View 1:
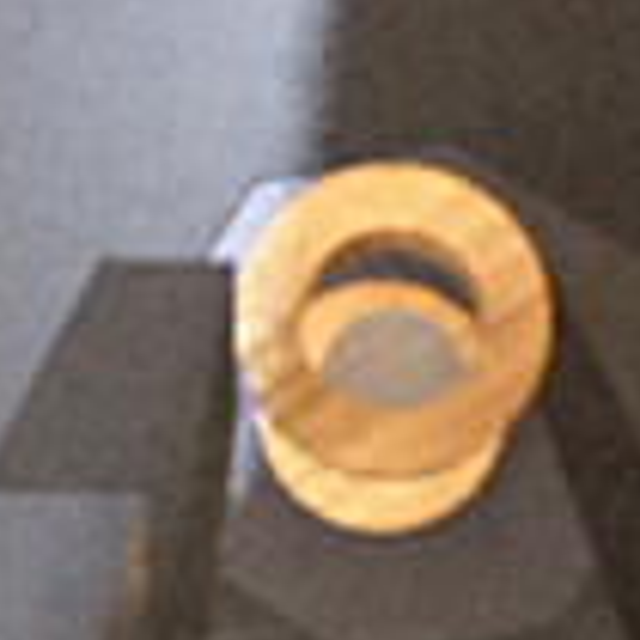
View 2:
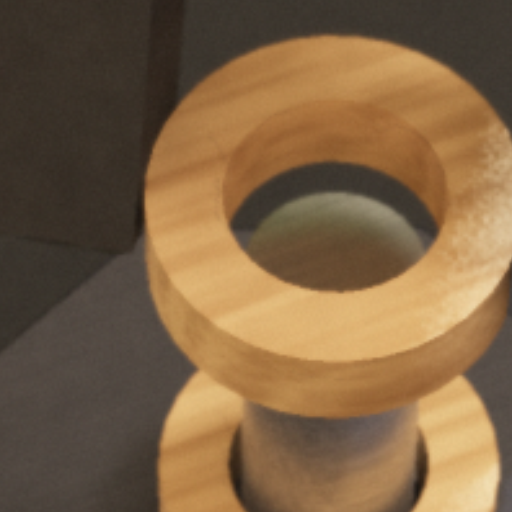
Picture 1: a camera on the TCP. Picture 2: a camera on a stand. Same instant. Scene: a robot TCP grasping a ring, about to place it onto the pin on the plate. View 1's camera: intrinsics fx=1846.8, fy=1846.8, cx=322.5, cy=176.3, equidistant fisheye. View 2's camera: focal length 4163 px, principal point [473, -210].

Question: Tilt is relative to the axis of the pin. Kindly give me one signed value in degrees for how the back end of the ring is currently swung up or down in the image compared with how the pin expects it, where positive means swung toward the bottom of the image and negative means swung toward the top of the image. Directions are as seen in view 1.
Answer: -2.5°

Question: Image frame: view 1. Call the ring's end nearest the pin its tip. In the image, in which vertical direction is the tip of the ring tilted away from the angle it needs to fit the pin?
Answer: Down

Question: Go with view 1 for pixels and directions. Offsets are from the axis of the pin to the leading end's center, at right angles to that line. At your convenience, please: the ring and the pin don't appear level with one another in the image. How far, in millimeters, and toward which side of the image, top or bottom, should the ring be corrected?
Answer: Toward the bottom, 3.5 mm

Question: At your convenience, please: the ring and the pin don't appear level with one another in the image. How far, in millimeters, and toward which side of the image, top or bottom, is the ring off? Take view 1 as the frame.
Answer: Toward the top, 3.5 mm
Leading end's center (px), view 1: [389, 334]
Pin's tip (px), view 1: [391, 379]
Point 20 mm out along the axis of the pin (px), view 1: [399, 357]
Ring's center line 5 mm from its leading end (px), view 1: [391, 325]
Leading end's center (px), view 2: [333, 255]
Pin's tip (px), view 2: [335, 269]
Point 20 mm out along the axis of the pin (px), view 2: [340, 122]
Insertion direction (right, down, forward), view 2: [-0.04, 0.63, 0.77]
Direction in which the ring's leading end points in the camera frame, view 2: [-0.04, 0.60, 0.80]
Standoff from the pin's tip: 7.6 mm
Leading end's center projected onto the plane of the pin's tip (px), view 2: [331, 308]
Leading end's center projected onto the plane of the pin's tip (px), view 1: [387, 343]
